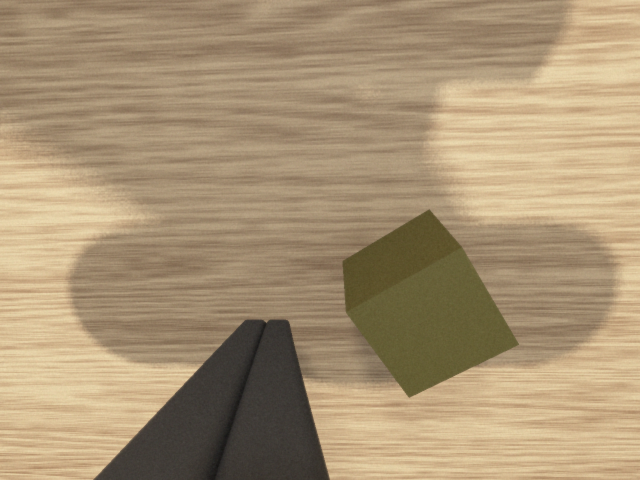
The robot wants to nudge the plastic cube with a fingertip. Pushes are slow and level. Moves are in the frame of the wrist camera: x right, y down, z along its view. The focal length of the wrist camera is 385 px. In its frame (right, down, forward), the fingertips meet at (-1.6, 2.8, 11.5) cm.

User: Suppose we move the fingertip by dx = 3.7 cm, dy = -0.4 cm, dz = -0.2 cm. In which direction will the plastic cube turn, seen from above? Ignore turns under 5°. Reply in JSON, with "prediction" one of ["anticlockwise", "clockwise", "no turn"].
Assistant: {"prediction": "anticlockwise"}
